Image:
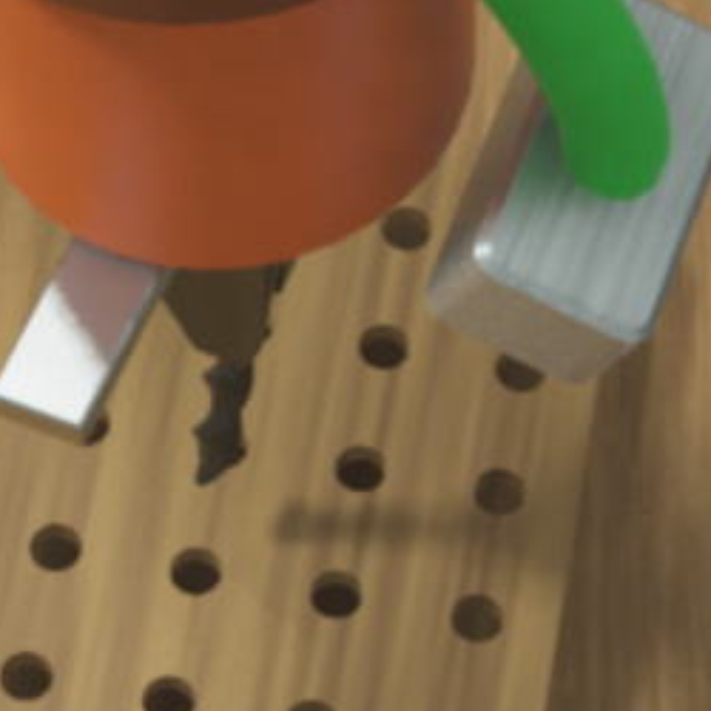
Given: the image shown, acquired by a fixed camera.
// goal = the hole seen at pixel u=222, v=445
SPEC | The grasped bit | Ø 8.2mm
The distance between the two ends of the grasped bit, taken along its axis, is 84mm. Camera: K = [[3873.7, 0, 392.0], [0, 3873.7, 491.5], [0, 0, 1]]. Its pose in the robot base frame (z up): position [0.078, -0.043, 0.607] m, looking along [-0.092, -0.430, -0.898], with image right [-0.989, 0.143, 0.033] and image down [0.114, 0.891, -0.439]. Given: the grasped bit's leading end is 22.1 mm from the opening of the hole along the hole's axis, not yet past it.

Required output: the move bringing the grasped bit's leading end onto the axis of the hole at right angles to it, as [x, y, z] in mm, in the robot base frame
[-3.7, -14.4, 0.0]
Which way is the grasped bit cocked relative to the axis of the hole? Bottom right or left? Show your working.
Bottom at (209, 466)
30 mm back along its center line: (226, 387)
If it were straight, that would be at (208, 379)
The difference has a component of 17.8 px right
At about 6.5 px/mm, that's 17.8 / 6.5 = 2.7 mm
Its tail end leans asin(2.7 / 30) = 5° that way, so its bottom points left
Final answer: left
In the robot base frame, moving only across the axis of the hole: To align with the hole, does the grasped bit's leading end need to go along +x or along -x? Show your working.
Move right ≈ 2.1 mm, along [-0.99, 0.11, 0.00]
Move to the far side ≈ 14.7 mm, along [-0.11, -0.99, 0.00]
x: 2.1 × -0.99 + 14.7 × -0.11 = -3.7 mm
Final answer: -x
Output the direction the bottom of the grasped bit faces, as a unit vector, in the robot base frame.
[0.09, -0.05, -0.99]
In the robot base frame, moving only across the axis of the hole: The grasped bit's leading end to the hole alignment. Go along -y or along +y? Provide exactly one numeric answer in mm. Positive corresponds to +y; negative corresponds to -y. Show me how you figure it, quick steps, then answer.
Move right ≈ 2.1 mm, along [-0.99, 0.11, 0.00]
Move to the far side ≈ 14.7 mm, along [-0.11, -0.99, 0.00]
y: 2.1 × 0.11 + 14.7 × -0.99 = -14.3 mm
Final answer: -14.3
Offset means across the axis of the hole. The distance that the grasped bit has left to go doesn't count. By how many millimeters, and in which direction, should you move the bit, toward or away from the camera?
14.7 mm away from the camera
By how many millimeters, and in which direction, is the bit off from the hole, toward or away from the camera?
14.7 mm toward the camera
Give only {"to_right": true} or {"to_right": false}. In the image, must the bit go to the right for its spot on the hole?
{"to_right": true}
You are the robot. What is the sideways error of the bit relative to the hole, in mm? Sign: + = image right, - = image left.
-2.1 mm
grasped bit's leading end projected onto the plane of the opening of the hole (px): (211, 525)
